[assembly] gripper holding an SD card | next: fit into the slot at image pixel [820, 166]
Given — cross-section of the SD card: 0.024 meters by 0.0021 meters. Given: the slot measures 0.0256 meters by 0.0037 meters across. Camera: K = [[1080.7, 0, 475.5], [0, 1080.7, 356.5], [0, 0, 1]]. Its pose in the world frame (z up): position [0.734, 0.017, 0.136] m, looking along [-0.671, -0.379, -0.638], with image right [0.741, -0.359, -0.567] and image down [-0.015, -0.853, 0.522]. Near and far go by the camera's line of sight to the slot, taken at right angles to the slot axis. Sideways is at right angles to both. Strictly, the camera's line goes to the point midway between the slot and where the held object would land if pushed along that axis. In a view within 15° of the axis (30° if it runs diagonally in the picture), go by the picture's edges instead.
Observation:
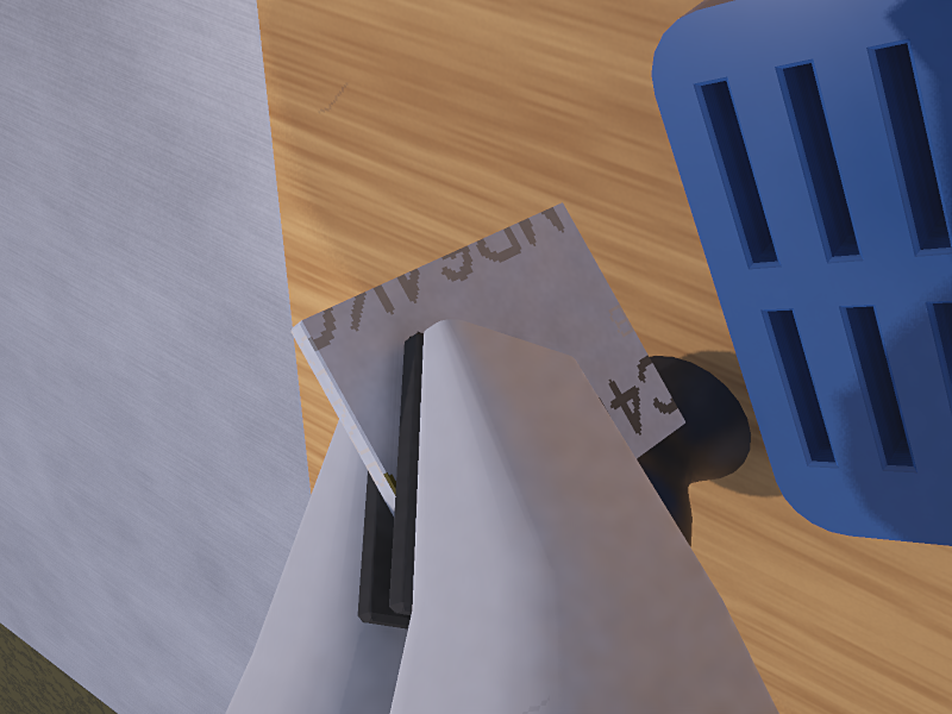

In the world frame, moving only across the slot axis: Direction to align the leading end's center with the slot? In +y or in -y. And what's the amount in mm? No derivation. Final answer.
-y, 5.0 mm
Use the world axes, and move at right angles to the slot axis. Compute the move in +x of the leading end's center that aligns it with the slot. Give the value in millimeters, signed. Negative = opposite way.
1.7
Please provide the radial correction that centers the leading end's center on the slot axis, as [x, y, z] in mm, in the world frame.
[1.7, -5.0, 0.0]
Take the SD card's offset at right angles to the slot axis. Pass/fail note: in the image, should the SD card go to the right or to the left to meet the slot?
To the right
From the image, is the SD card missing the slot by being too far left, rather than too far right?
Yes
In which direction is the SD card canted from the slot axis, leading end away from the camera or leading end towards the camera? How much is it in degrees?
away, 1.0°
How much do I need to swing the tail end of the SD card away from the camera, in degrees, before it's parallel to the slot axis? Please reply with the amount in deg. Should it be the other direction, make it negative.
1.0
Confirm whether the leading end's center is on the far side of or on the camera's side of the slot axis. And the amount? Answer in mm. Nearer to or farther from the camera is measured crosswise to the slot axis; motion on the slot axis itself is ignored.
camera's side, 1.6 mm
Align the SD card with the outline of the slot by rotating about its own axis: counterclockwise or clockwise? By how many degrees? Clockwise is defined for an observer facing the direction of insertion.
clockwise, 21.3°
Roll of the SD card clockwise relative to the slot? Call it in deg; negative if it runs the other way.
-21.3
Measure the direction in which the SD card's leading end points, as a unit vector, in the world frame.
[0.10, -0.16, -0.98]
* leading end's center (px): (618, 315)
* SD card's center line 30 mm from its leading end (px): (388, 449)
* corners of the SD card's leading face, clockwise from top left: (550, 210), (564, 201), (687, 421), (672, 427)
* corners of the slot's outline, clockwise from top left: (780, 70), (809, 64), (858, 256), (830, 259)
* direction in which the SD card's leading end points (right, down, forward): [0.69, -0.38, 0.62]
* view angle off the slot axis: 31.2°
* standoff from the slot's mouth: 45.7 mm
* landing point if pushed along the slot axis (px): (797, 130)
